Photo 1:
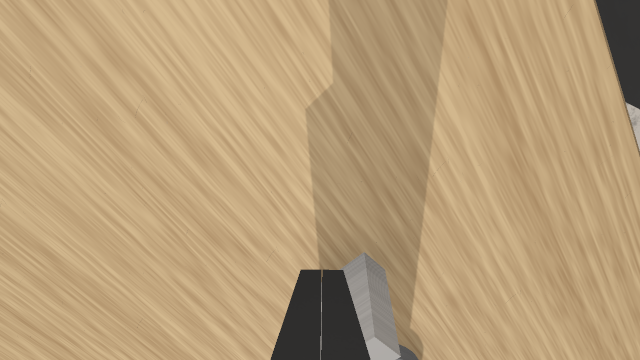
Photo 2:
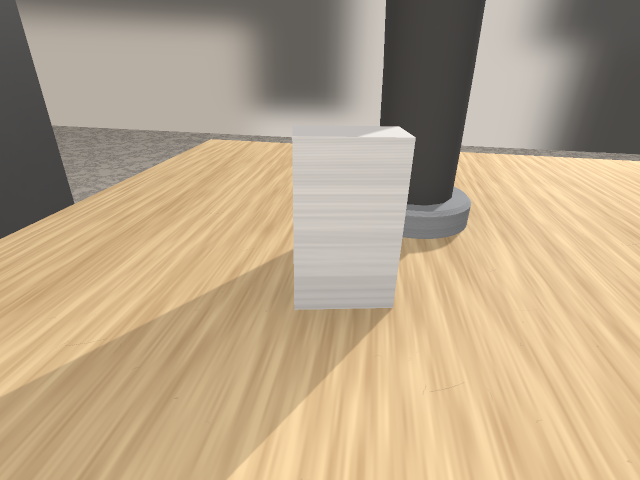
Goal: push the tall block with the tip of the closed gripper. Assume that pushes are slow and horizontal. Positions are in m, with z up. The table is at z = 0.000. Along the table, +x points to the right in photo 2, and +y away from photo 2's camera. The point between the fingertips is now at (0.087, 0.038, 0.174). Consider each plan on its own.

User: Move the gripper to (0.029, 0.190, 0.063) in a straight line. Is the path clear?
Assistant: Yes

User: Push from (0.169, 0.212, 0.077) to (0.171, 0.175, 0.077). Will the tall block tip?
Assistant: Yes.

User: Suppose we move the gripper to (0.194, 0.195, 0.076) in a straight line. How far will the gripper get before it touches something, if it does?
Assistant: About 0.193 m

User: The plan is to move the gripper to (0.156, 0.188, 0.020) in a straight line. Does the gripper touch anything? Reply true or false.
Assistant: true
